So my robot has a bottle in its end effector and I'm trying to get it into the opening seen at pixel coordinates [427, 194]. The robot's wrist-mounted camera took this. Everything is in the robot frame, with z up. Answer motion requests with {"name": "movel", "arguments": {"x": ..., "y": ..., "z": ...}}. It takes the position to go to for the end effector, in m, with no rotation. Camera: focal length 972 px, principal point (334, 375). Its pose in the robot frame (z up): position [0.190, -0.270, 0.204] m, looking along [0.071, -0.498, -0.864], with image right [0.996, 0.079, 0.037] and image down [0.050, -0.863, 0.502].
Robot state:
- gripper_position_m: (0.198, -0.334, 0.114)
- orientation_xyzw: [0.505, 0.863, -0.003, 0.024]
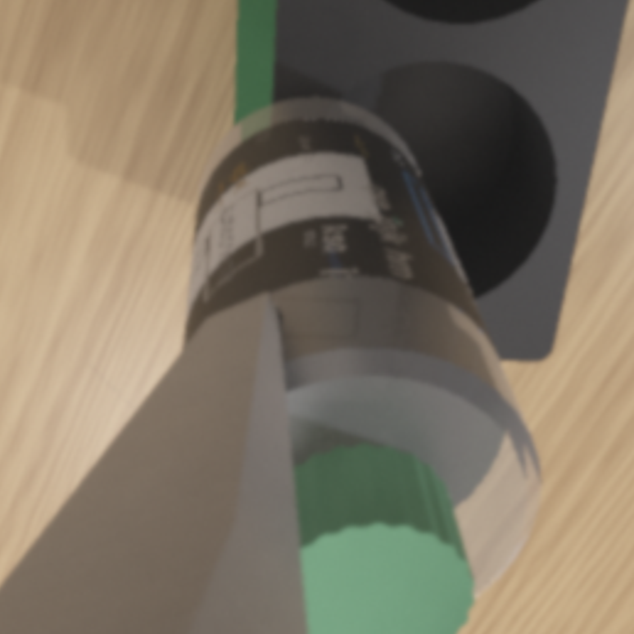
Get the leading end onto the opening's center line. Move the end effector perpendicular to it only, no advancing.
{"name": "movel", "arguments": {"x": 0.219, "y": -0.331, "z": 0.114}}
